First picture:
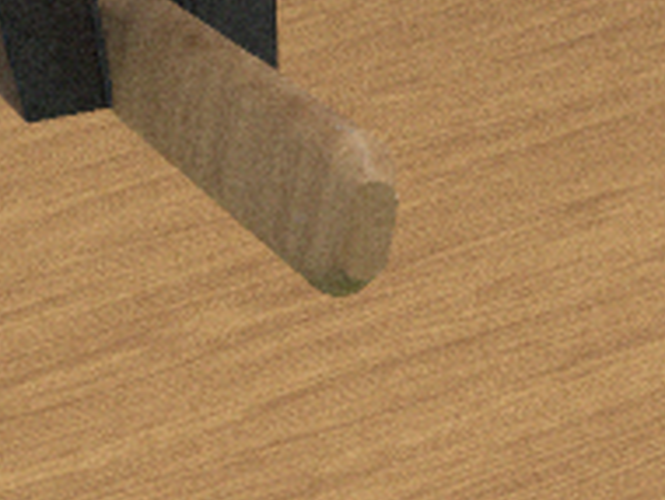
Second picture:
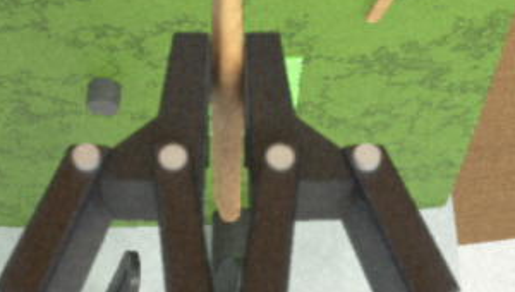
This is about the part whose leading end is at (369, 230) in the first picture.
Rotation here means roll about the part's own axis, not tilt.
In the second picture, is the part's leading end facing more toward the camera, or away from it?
away

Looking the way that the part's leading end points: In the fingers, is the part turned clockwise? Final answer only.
no

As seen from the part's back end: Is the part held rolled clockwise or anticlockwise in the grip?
anticlockwise

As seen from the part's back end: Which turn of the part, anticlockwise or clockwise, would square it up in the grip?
clockwise
